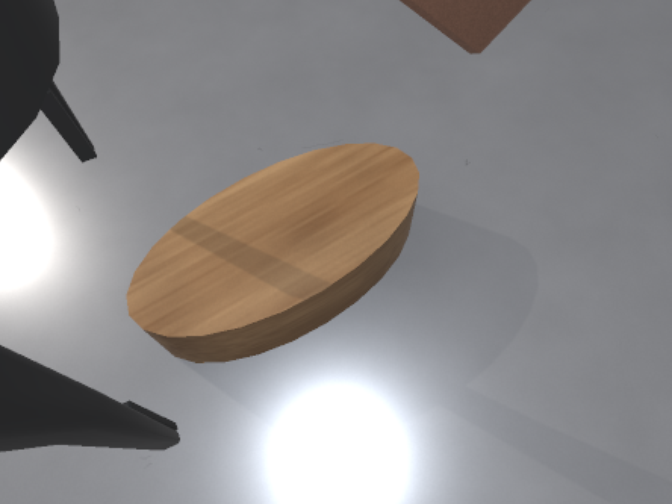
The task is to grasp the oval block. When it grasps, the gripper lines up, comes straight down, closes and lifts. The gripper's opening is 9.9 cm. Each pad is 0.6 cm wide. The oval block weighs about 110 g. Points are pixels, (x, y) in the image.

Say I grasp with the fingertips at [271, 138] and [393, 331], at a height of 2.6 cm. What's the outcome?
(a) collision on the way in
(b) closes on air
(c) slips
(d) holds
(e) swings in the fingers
d
